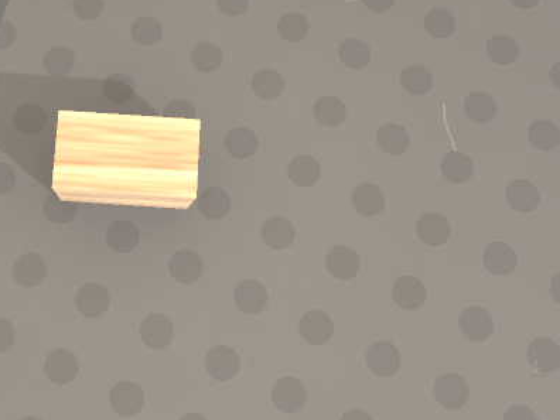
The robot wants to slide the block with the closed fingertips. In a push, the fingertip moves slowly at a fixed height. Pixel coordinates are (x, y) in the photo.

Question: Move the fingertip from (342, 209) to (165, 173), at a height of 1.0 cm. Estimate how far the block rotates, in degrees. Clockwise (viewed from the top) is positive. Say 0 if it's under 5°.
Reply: 0
